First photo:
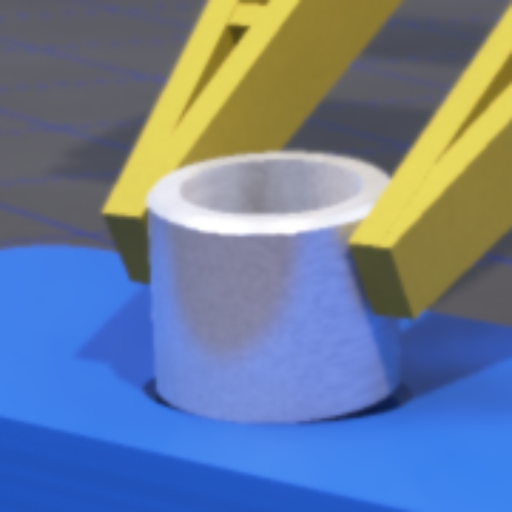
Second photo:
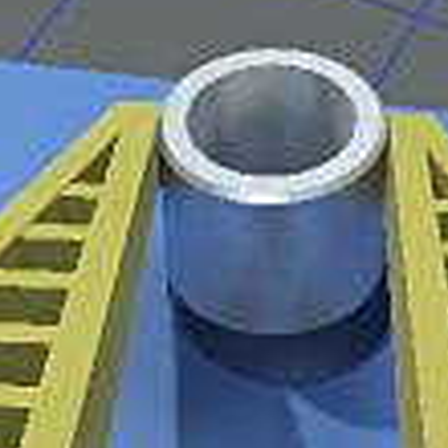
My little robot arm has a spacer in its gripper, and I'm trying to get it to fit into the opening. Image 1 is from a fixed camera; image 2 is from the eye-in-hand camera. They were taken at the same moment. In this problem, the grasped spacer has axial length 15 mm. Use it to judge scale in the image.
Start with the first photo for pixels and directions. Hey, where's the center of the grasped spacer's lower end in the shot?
(278, 379)
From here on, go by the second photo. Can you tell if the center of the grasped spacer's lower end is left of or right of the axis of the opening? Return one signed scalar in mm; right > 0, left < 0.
-1.3
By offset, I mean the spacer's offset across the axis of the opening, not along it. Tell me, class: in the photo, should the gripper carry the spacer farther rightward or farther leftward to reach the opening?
It should carry it farther rightward.
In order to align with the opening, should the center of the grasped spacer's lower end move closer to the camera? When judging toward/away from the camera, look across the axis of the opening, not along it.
Yes
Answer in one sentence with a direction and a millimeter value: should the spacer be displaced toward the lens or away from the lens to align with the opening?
It should be displaced 2.0 mm toward the lens.
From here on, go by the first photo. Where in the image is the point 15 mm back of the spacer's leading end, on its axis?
(271, 189)
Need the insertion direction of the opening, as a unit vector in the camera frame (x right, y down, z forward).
[-0.01, 0.96, 0.29]
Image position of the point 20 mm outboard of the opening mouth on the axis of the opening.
(283, 131)
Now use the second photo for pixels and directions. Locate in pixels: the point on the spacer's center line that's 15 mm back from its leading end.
(271, 121)
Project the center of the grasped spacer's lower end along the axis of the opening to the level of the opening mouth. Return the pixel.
(274, 264)
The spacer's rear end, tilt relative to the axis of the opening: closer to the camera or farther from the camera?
Farther
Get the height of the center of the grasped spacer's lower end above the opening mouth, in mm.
1.5 mm
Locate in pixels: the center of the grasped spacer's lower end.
(274, 254)
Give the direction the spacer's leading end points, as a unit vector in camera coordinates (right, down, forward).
[0.01, 0.75, 0.66]
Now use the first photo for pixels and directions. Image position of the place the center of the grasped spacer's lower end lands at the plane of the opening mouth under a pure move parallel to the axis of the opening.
(277, 397)
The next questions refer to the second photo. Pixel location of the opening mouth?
(289, 283)
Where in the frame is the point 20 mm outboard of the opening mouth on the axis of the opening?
(291, 130)
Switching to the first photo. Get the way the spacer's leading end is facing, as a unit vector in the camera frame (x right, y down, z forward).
[0.05, 0.91, 0.41]
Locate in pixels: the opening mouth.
(277, 390)
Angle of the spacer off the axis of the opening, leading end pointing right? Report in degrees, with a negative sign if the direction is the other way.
3
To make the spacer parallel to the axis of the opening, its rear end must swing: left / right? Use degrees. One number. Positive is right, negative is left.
3
